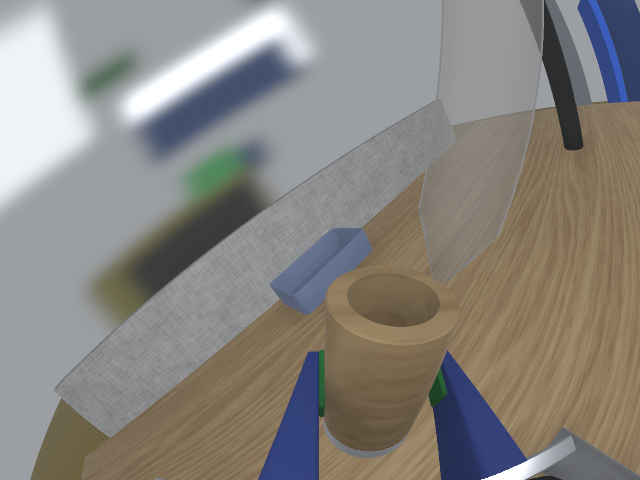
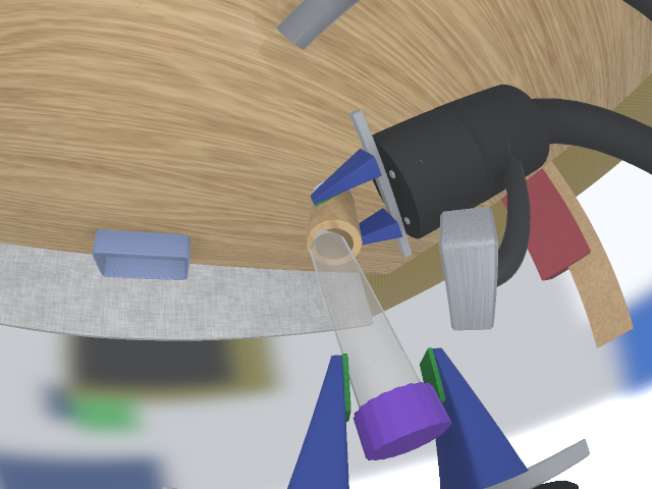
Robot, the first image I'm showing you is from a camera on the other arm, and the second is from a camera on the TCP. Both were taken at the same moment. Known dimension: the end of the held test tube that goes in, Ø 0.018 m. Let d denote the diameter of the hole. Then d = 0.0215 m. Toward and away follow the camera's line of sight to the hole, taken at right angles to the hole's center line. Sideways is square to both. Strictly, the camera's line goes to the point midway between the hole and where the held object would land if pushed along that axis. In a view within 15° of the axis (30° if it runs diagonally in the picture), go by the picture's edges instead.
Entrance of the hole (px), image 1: (394, 296)

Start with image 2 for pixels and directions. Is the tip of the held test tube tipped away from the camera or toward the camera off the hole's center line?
Away

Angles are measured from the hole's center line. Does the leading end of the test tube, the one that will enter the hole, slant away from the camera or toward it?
away

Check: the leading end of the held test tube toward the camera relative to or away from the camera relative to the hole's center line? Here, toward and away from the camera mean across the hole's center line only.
Toward
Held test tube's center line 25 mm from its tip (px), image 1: (471, 176)
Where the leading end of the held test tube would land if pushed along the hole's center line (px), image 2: (322, 229)
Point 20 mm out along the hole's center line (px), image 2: (335, 268)
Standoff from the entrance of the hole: 4 mm
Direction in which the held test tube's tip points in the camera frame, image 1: [-0.01, 0.82, 0.57]
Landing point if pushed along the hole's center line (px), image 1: (437, 289)

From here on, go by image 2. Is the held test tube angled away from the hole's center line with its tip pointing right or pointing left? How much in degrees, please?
Left, 12°
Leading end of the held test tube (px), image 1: (440, 276)
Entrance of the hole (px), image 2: (334, 244)
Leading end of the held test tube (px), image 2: (322, 233)

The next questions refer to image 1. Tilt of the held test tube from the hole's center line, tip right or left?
Left
